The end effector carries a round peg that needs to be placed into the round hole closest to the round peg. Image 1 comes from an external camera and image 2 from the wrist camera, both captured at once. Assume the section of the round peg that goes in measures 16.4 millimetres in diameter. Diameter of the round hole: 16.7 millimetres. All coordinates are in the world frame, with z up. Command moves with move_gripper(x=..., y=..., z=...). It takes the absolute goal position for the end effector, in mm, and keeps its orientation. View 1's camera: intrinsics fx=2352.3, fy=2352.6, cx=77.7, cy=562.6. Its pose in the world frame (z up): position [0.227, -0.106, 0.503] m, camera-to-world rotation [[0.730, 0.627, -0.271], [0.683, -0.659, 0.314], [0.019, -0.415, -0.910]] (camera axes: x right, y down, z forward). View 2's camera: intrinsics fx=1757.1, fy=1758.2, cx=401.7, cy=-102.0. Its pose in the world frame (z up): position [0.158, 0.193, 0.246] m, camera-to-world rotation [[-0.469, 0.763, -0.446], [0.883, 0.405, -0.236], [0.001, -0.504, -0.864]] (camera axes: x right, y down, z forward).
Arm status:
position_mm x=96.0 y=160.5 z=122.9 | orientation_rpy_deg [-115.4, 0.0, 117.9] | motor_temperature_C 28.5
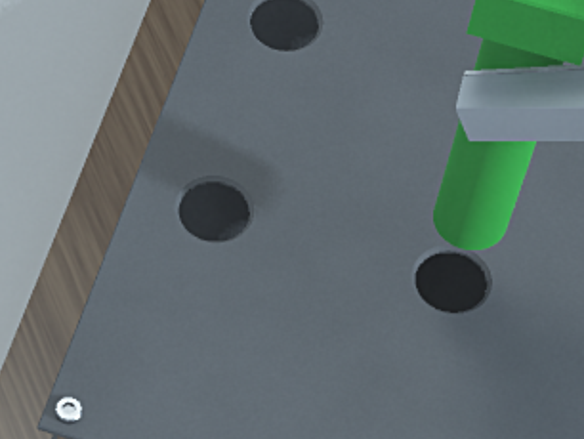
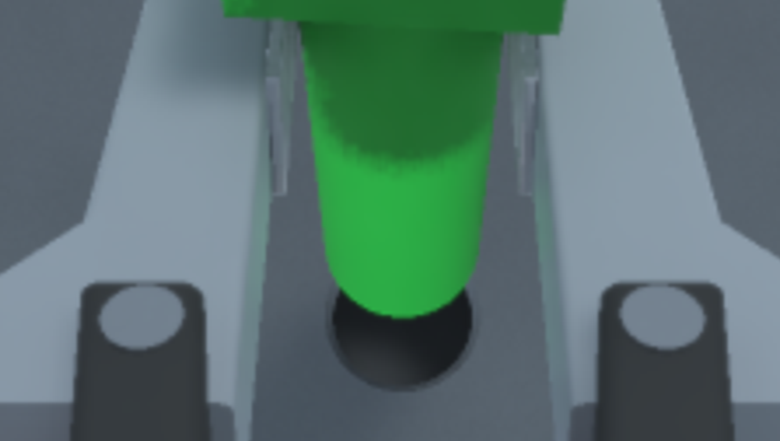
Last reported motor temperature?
28.5 C
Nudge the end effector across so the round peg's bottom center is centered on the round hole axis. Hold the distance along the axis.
move_gripper(x=96.0, y=160.6, z=122.9)
